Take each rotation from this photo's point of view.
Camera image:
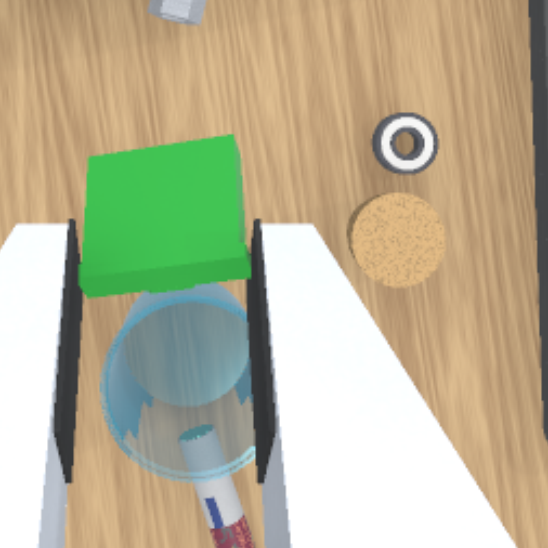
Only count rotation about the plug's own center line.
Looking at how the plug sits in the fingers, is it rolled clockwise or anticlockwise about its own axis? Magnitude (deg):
Anticlockwise, 14.8°
